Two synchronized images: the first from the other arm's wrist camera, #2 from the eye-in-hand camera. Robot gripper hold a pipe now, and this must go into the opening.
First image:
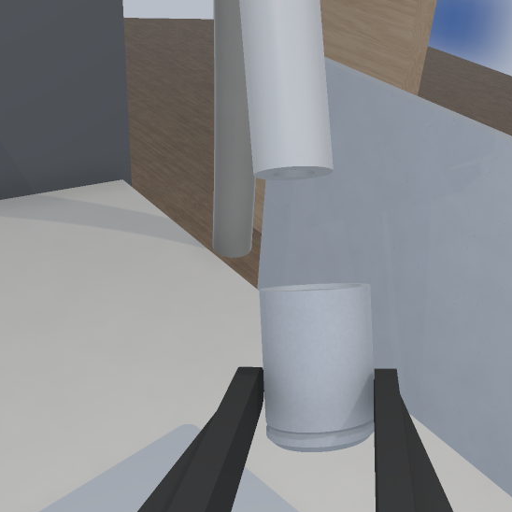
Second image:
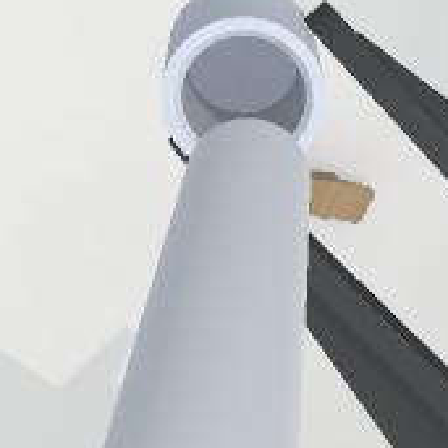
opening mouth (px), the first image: (315, 286)
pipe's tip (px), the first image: (293, 173)
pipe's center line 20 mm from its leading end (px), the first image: (286, 77)
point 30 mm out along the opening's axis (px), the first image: (308, 147)
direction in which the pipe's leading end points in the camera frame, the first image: [0.08, 1.00, 0.02]
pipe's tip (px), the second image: (248, 178)
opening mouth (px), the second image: (243, 98)
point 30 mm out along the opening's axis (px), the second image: (245, 153)
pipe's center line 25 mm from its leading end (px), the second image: (238, 236)
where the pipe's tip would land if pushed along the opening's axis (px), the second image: (246, 132)
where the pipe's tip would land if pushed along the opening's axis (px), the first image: (299, 288)
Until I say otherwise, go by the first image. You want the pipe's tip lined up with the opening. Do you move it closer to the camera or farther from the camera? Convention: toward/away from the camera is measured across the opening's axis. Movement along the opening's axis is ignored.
farther
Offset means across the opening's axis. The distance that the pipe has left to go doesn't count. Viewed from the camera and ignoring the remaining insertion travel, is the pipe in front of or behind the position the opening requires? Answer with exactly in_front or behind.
in_front
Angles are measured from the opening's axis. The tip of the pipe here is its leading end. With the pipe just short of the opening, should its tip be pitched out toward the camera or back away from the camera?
Back away from the camera
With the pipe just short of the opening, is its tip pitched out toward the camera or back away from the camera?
Out toward the camera
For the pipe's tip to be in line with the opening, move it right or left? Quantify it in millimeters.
3.4 mm right
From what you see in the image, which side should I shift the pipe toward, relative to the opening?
The right
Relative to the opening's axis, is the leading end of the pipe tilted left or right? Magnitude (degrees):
2° right
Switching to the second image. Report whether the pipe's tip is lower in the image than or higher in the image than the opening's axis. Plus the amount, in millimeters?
5.0 mm lower
